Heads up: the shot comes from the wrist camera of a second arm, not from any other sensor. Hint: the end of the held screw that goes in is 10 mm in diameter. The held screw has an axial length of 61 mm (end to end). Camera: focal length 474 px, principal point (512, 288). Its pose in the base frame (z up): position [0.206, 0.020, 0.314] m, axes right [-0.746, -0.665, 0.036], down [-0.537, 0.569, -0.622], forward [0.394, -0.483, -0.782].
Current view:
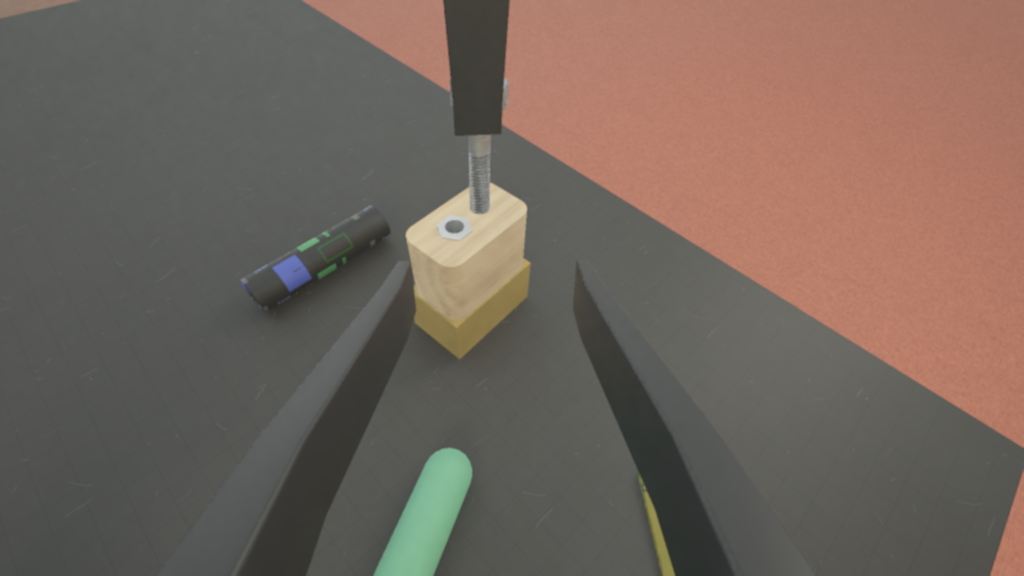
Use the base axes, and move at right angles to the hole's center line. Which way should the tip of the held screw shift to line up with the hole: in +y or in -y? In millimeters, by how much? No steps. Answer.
-y, 0.3 mm

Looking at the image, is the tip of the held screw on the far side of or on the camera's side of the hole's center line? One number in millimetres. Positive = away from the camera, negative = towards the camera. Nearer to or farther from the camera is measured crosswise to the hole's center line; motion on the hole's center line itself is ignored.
-15.1

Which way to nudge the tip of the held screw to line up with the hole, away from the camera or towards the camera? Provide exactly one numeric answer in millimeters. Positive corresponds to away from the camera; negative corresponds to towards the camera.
15.1

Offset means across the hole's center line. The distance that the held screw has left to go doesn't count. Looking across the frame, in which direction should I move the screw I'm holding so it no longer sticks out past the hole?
To the left.

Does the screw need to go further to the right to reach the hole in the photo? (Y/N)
N

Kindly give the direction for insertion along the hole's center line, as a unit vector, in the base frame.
[0.00, 0.00, -1.00]

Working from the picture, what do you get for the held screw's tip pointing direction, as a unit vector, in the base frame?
[-0.10, 0.12, -0.99]

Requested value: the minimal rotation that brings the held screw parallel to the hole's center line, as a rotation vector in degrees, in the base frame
[-7, -6, 0]

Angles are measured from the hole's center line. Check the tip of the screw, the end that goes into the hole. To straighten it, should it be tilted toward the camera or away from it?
Away from it

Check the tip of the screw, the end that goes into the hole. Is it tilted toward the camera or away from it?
Toward the camera

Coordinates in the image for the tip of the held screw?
(479, 209)

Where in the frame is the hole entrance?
(454, 226)

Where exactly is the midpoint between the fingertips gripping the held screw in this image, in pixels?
(475, 113)

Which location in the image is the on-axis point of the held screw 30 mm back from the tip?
(479, 152)

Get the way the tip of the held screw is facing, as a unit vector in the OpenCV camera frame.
[-0.04, 0.73, 0.68]

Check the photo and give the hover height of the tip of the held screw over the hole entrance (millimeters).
25.6 mm

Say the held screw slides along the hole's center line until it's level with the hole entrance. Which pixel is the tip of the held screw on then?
(480, 245)

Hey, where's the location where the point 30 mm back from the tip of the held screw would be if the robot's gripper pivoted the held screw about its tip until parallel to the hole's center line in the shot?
(478, 158)
